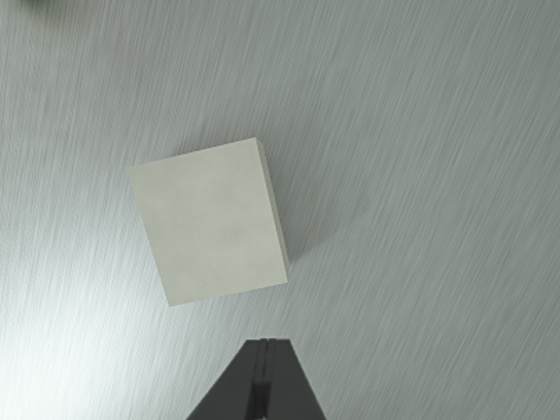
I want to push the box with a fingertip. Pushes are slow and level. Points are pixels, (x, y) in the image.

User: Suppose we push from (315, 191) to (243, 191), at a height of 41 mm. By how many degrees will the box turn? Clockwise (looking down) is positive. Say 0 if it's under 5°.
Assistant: -12
